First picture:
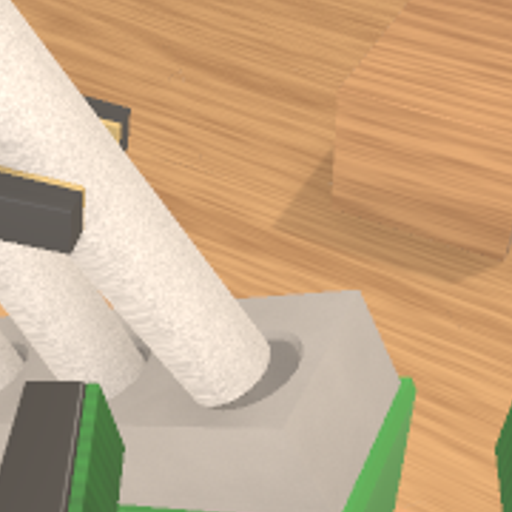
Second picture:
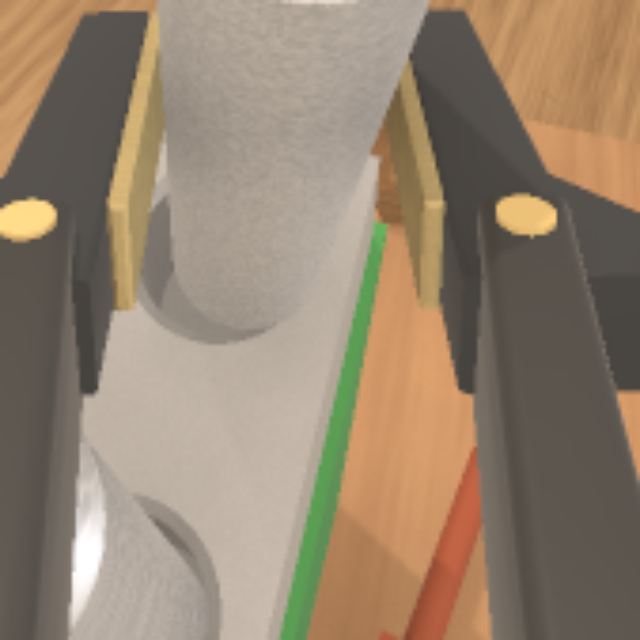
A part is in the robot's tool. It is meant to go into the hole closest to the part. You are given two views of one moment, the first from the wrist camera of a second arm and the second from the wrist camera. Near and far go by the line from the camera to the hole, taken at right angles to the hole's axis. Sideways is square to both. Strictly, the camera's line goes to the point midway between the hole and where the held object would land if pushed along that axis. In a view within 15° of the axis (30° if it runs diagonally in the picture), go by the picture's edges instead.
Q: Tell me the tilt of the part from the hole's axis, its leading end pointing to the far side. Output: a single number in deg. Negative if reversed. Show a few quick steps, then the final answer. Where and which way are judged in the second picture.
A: Leading end at [248, 253]
50 mm back along its center line: [265, 147]
If it were straight, that would be at [226, 115]
The difference has a component of 37.3 px to the near side
At about 7.5 px/mm, that's 37.3 / 7.5 = 5.0 mm
Its tail end leans asin(5.0 / 50) = 6° that way, so its leading end points to the far side
Answer: 6

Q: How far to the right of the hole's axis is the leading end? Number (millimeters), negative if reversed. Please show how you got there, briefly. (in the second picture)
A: Leading end at [248, 253], hole at [220, 245]
Gap along the axis ≈ 2.5 mm
Pushed straight in, it lands at [249, 258]
Its miss has a component of 25.4 px right
Scale that way ≈ 6.23 px/mm
Offset = 25.4 / 6.23 = 4.1 mm
Answer: 4.1

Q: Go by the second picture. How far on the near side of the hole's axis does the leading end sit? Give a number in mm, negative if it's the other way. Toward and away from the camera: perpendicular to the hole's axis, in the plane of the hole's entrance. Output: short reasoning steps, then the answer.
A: The second picture: leading end at [248, 253], hole at [220, 245]
The first picture: leading end at [234, 374], hole at [249, 368]
Let g be the gap along the axis, d the offset away from the second picture's camera, and s the offset to the right in the second picture
s ≈ 4.1 mm
In the second picture it looks -2.2 mm out along the axis: 0.34 g + 0.94 d - 0.03 s = -2.2
In the first picture it looks 0.5 mm out along the axis: 0.84 g - 0.17 d - 0.52 s = 0.5
Solving: g = 2.5 mm, d = -3.1 mm
Answer: 3.1

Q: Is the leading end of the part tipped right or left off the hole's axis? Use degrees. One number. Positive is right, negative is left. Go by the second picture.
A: -4
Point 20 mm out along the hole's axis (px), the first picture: [216, 310]
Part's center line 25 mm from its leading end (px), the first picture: [181, 309]
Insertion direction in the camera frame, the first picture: [0.38, 0.72, 0.58]
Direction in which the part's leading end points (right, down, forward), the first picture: [0.47, 0.63, 0.62]
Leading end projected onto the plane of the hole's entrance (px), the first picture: [238, 381]

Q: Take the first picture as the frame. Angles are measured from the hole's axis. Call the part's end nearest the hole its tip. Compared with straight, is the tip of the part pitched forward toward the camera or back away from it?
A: The tip is pitched back away from the camera.

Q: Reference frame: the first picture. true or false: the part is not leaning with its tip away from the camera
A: false
